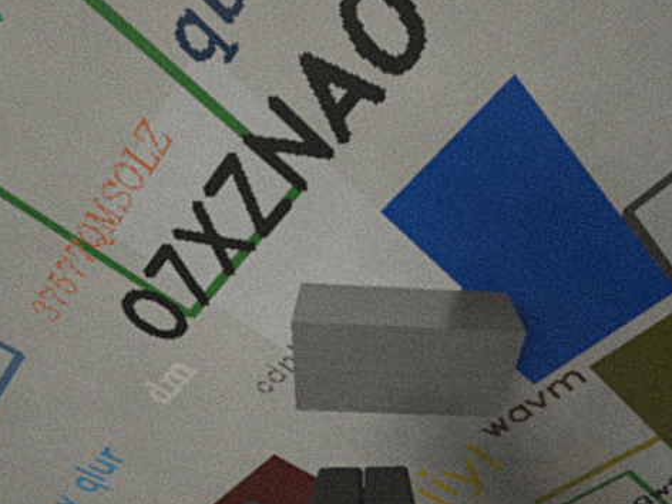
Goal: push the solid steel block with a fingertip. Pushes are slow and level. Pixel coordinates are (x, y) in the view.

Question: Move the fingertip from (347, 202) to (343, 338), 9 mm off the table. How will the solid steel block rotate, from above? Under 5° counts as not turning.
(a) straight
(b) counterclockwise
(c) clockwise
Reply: b
